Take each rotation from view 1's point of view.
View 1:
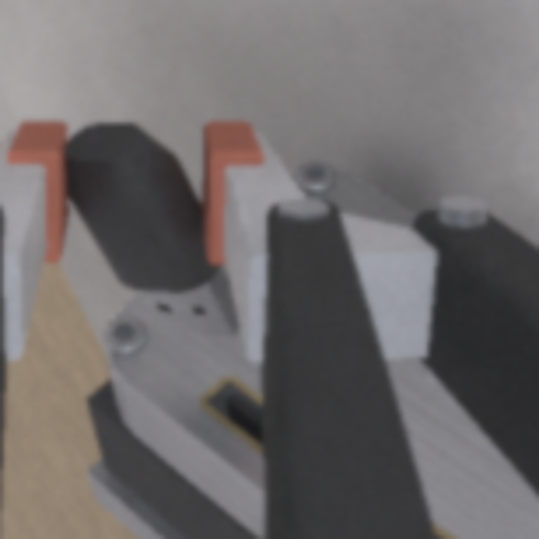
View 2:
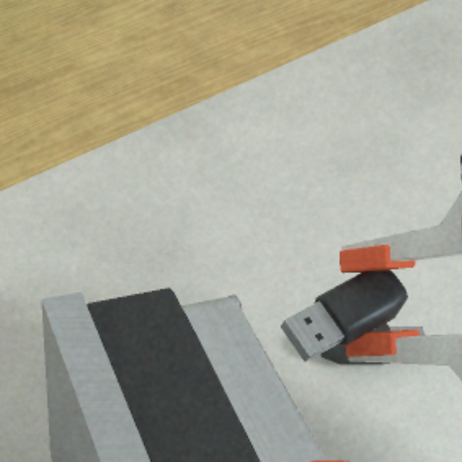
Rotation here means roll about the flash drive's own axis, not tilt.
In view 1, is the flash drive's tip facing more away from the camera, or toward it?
Away
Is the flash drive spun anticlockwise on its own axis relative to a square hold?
No
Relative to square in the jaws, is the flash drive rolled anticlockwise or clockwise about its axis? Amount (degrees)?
Clockwise, 24°
